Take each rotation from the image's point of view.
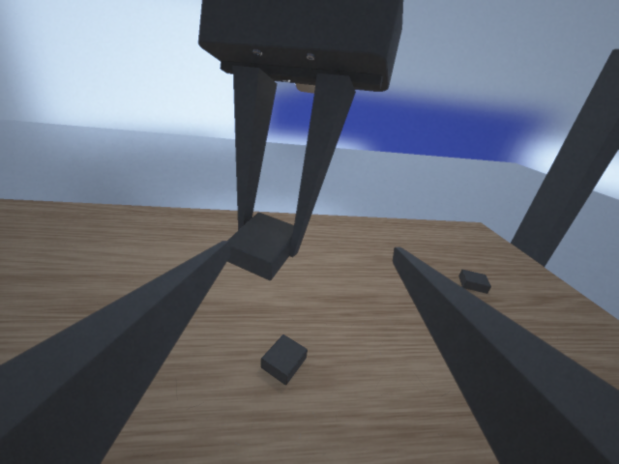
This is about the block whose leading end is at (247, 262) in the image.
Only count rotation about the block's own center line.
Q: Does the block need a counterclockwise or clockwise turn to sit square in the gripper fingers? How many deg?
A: Counterclockwise, 5°
